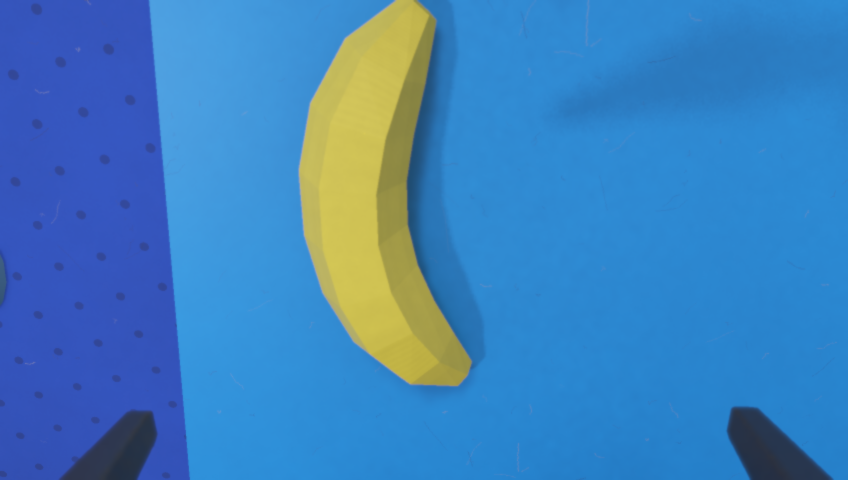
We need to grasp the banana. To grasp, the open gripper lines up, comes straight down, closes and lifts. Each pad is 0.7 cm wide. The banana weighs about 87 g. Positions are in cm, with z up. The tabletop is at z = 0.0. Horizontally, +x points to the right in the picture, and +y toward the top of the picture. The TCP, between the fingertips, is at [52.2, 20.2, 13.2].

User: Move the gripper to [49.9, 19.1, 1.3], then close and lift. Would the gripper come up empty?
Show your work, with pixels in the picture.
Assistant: Open fingertips: [220, 225] and [521, 221]
Their height above the table: 1.3 cm
Way in: clear.
The fingers overlap it by 1.8 cm from their tips.
Width at the pads: 3.5 cm
Once gripped, the pads press on it about 5° from head-on.
Weight: about 87 g
Center of mass: [376, 226], 0.7 cm horizontally from the middle of where it's gripped
The pads can hold that.
Answer: No

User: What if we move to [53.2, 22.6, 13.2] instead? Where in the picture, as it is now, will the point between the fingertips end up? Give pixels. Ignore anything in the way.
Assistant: [499, 309]

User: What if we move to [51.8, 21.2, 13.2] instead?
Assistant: [416, 376]

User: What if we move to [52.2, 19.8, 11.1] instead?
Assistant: [438, 372]
